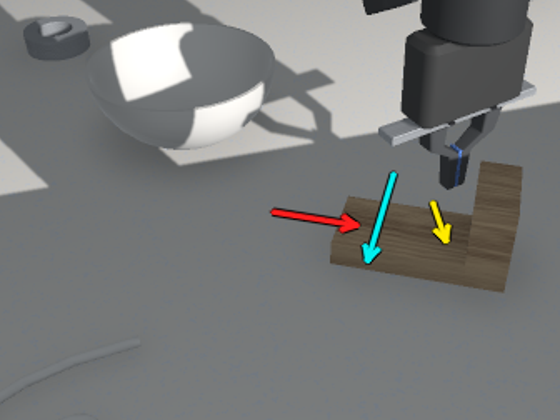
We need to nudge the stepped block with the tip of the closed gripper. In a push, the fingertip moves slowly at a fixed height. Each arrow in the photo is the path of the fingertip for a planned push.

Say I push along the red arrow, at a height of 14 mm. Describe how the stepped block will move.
It slides along with almost no turn.
